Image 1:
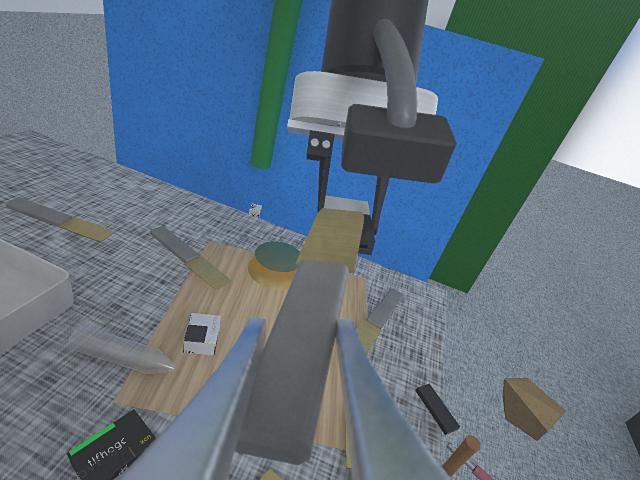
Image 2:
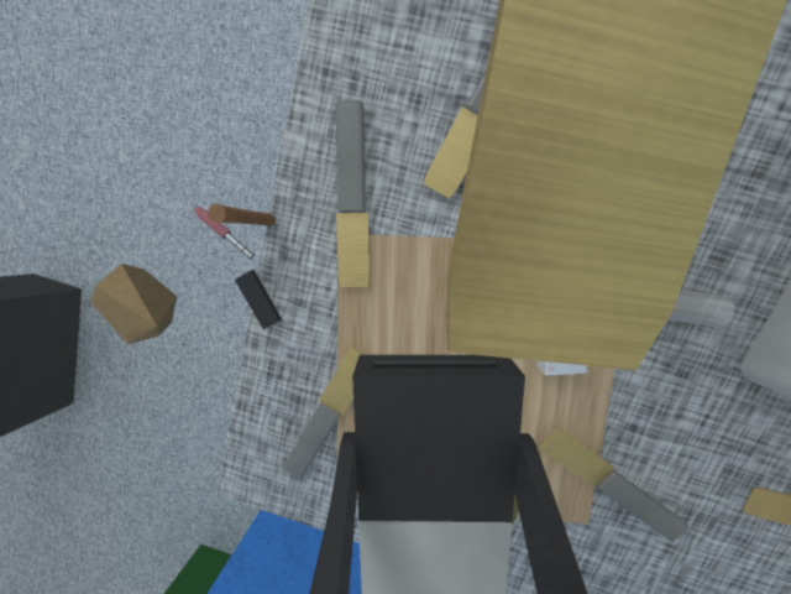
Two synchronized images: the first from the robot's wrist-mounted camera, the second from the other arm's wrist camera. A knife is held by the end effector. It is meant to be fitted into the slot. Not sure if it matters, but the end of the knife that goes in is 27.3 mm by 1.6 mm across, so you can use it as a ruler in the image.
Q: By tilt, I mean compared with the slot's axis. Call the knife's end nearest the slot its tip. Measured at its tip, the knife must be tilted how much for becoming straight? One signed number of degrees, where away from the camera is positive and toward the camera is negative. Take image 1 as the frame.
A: -2°

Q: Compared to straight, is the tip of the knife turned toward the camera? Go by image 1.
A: No

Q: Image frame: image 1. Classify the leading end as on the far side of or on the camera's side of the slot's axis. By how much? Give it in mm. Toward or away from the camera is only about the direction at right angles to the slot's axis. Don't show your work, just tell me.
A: 34.6 mm to the camera's side

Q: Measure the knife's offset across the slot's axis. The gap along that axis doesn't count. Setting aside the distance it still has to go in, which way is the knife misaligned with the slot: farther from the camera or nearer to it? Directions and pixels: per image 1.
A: Nearer

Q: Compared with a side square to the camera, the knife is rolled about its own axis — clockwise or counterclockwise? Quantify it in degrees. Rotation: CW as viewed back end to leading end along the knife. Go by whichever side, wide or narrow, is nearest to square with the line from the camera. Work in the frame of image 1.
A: 13° counterclockwise

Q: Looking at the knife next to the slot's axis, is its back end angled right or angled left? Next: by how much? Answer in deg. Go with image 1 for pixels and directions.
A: 9° left

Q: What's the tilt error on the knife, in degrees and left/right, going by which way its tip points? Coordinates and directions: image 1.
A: 9° right

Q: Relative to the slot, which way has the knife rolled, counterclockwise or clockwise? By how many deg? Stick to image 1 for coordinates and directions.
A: 7° counterclockwise
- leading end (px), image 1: (342, 210)
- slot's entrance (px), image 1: (346, 244)
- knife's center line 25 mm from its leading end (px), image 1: (336, 229)
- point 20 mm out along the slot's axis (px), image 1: (347, 261)
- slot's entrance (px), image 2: (435, 364)
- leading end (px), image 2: (544, 360)
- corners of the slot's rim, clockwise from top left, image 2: (375, 361), (495, 361), (498, 367), (374, 367)
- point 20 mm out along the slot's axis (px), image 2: (437, 280)
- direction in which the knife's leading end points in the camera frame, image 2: [-0.15, 0.96, 0.23]
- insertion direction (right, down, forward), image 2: [0.01, 0.97, 0.23]
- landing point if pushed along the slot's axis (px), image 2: (532, 474)
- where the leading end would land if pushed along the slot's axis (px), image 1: (341, 199)
